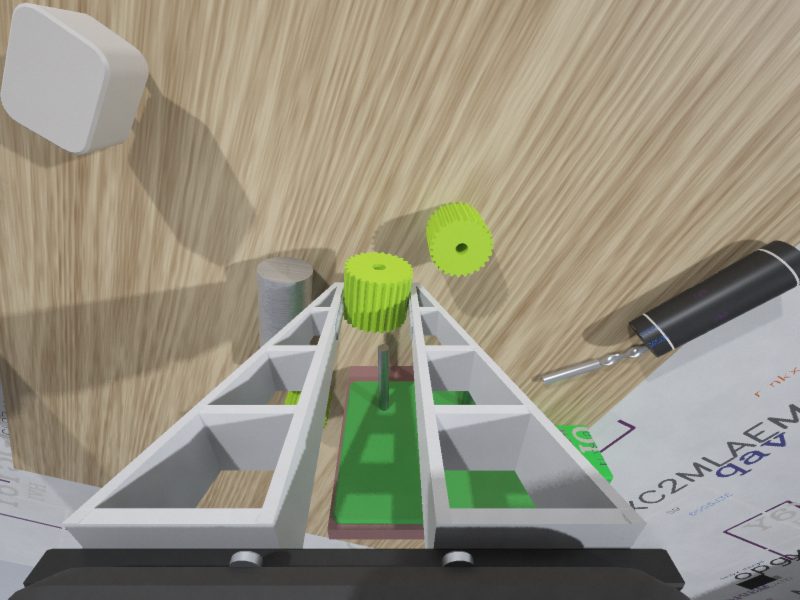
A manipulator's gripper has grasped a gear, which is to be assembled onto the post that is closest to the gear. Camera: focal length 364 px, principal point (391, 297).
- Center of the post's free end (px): (383, 347)
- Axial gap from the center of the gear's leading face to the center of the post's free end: 21.4 mm
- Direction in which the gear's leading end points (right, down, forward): [-0.10, 0.84, 0.53]
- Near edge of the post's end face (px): (383, 351)
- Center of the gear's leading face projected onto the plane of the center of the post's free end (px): (375, 352)
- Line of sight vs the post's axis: 50 degrees
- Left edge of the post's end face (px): (377, 347)

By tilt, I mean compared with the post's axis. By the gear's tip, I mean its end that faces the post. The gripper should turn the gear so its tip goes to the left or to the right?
So the tip goes to the right.
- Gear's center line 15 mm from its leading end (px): (377, 283)

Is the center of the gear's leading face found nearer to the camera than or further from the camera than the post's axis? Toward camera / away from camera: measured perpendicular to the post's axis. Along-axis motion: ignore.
Nearer
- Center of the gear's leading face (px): (374, 313)
